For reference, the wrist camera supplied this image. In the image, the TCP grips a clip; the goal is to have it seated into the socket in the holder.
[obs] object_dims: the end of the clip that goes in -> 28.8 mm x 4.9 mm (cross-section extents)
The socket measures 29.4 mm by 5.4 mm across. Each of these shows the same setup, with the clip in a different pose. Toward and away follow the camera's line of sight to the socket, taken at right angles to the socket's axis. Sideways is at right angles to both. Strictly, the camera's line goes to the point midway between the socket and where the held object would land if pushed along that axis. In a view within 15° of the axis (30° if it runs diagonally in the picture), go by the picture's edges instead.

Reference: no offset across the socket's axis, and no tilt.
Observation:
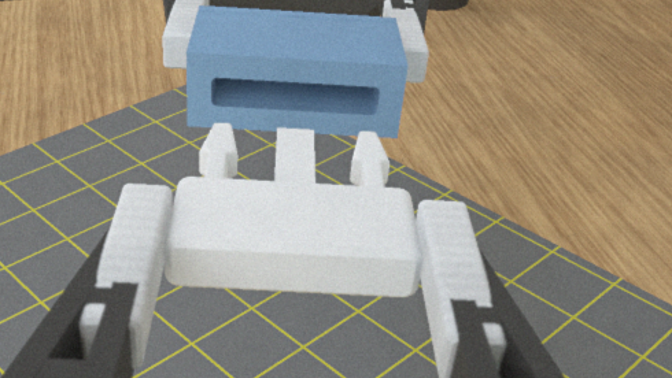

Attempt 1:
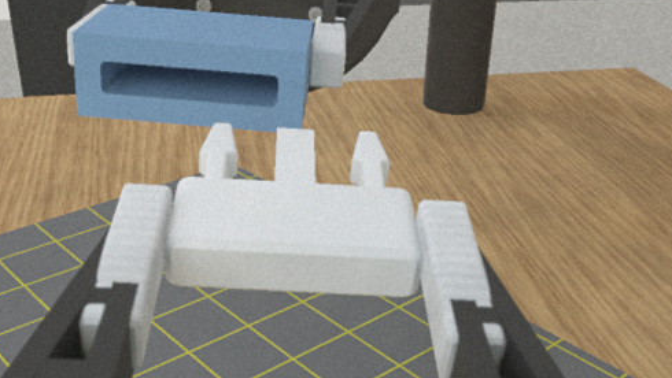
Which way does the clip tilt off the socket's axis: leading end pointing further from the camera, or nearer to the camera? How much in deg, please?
Nearer, 7°

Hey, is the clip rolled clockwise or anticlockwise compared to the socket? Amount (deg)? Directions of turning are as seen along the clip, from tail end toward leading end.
0°

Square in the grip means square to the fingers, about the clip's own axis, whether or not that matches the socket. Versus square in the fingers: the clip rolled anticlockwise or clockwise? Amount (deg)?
0°
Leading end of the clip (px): [294, 141]
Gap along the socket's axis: 7 mm

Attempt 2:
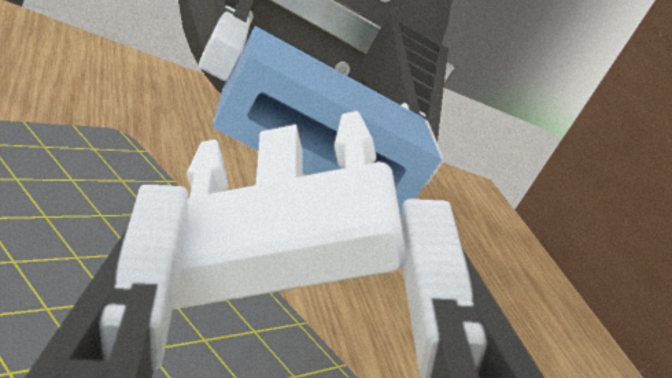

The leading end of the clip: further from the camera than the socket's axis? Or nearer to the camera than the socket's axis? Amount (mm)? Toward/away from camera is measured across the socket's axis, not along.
Nearer, 5 mm

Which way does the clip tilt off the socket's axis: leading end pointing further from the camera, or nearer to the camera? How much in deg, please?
Nearer, 9°

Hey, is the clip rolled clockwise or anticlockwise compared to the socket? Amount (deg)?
Anticlockwise, 41°

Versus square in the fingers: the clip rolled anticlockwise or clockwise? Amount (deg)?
Anticlockwise, 16°
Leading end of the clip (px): [281, 140]
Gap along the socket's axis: 11 mm

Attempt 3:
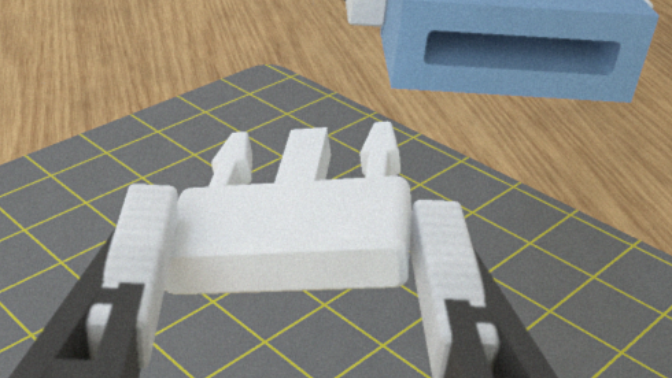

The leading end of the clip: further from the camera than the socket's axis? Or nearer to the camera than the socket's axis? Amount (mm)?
Further, 4 mm

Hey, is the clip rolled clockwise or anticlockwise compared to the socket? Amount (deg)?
Anticlockwise, 12°

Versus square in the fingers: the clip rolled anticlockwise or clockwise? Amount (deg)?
Anticlockwise, 12°
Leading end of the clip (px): [311, 140]
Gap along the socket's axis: 2 mm
